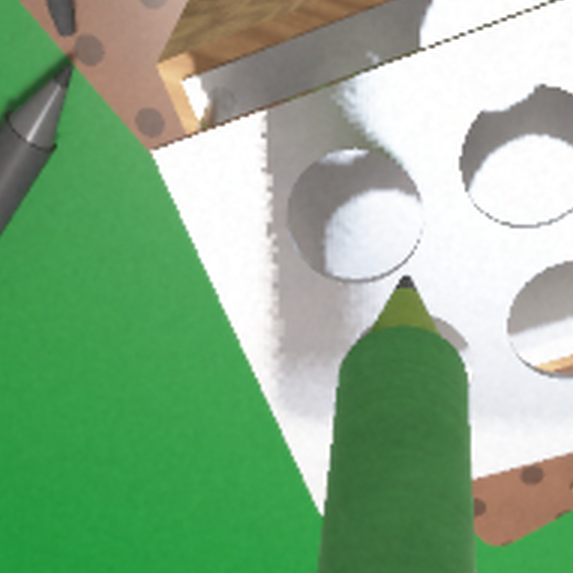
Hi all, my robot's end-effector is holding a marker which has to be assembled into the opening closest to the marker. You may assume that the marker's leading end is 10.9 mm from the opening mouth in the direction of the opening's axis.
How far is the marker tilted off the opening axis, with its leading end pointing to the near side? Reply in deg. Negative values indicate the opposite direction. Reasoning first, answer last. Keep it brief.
If it were straight, the marker would be seen about 26° from end-on
It's seen about 28° from end-on
Its back end leans 28 - 26 = 2° to the far side, so its leading end points to the near side
Final answer: 2

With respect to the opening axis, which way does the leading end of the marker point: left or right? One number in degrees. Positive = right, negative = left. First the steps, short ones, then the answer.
Leading end at (406, 279)
50 mm back along its center line: (400, 465)
If it were straight, that would be at (409, 452)
The difference has a component of 8.5 px left
At about 7.66 px/mm, that's 8.5 / 7.66 = 1.1 mm
Its back end leans asin(1.1 / 50) = 1° that way, so its leading end points right
Final answer: 1

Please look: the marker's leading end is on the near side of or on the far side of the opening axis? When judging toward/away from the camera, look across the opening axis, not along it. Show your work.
Leading end at (406, 279), opening at (355, 219)
Gap along the axis ≈ 10.9 mm
Pushed straight in, it lands at (405, 251)
Its miss has a component of 30.9 px to the far side
Scale that way ≈ 5.75 px/mm
Offset = 30.9 / 5.75 = 5.4 mm
Final answer: Far side
